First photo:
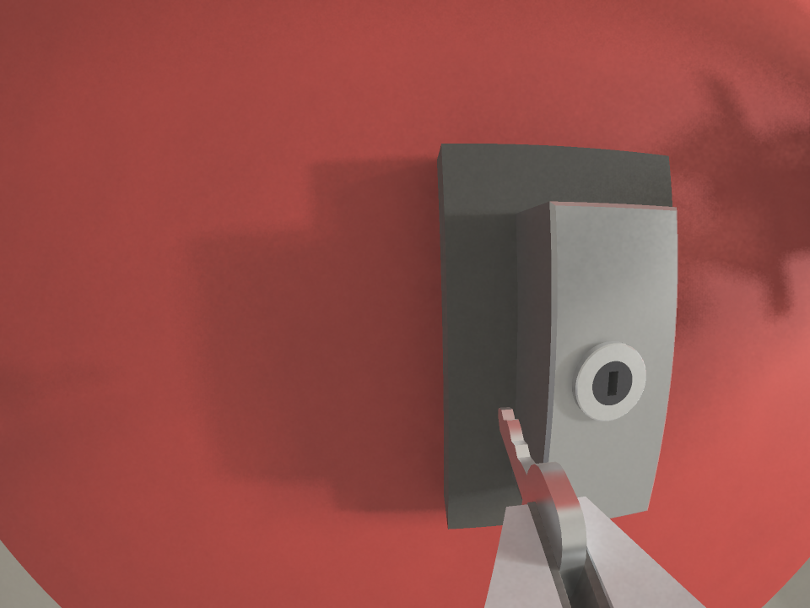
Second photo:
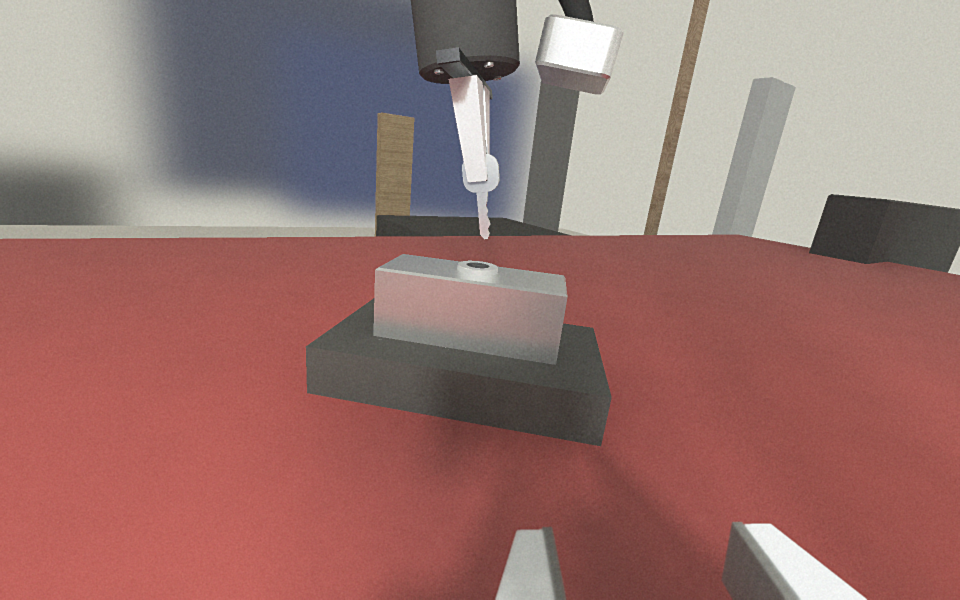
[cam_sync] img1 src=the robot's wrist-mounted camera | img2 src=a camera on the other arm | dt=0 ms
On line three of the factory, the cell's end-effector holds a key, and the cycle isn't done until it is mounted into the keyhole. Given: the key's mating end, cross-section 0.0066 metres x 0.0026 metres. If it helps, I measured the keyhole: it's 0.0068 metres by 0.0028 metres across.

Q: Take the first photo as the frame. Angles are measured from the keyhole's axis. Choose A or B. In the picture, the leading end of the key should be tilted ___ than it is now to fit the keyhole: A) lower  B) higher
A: A

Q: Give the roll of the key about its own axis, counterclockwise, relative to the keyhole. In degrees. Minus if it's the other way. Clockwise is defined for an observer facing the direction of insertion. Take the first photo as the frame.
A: 0

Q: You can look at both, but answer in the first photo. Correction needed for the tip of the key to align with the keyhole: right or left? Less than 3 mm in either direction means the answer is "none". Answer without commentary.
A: Right

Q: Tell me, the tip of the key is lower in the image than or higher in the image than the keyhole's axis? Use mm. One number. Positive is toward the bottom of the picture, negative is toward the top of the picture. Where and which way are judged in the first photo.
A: +2.4

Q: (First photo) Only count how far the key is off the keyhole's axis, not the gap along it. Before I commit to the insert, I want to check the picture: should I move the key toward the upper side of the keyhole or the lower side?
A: Move it toward the upper side in the picture.
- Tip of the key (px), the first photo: [503, 410]
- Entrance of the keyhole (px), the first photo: [612, 383]
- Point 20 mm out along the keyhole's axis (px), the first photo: [649, 408]
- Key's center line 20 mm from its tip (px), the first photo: [523, 464]
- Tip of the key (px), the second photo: [486, 238]
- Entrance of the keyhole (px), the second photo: [477, 265]
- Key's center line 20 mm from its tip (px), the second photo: [483, 205]
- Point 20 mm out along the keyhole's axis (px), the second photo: [481, 228]
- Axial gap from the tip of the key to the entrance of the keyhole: 9.4 mm
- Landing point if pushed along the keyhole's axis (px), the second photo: [484, 254]
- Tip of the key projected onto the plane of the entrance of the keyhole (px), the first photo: [496, 397]

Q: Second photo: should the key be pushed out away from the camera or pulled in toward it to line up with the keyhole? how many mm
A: pulled in toward the camera, 32.8 mm

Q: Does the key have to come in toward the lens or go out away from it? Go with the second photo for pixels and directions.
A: in
